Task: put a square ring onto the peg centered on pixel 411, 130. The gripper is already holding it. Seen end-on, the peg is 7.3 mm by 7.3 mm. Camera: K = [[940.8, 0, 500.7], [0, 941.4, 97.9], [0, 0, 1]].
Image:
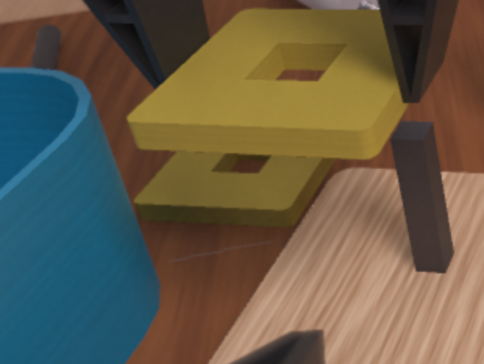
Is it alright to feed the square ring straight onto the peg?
No. Move the square ring 20 mm to the right. Then guide it straight on.

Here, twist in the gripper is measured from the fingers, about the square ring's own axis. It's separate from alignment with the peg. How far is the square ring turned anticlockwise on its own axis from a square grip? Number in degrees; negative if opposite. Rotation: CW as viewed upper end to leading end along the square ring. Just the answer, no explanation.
0

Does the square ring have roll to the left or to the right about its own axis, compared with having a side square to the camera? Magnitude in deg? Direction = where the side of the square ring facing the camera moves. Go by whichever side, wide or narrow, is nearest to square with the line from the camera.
30° left

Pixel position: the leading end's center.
x=303, y=88

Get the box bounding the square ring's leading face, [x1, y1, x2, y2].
[131, 33, 451, 161]

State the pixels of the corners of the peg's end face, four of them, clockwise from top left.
x=401, y=120, x=432, y=122, x=422, y=140, x=390, y=138

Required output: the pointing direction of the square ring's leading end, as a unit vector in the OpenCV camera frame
[0.10, 0.86, 0.49]

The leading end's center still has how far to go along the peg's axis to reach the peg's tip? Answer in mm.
16 mm

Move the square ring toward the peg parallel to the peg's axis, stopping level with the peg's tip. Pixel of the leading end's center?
x=319, y=154
